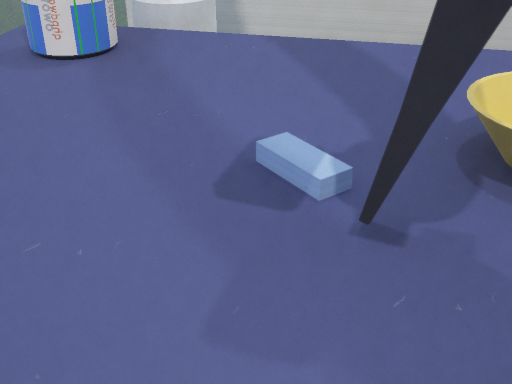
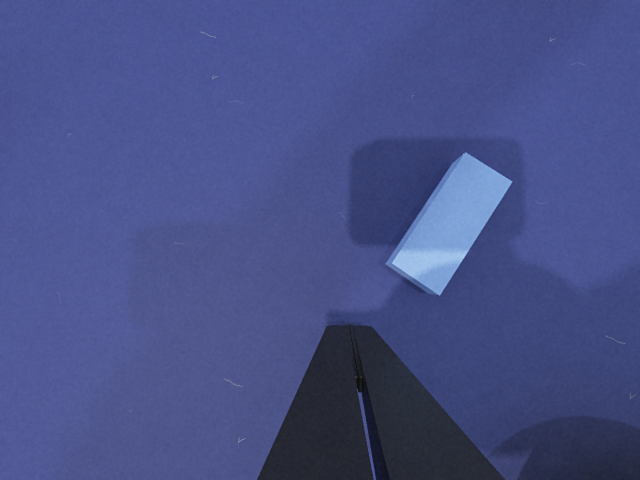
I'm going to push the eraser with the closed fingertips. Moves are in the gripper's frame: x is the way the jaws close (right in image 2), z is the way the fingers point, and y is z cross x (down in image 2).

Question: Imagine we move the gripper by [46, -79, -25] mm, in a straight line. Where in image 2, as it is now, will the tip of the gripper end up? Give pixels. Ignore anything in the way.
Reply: [538, 95]

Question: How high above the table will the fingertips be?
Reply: 53 mm

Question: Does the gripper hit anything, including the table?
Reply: No

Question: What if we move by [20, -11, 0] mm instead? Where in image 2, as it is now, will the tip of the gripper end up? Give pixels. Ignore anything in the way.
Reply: [401, 303]

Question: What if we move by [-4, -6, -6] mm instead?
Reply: [338, 323]

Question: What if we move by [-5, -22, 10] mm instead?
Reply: [336, 268]
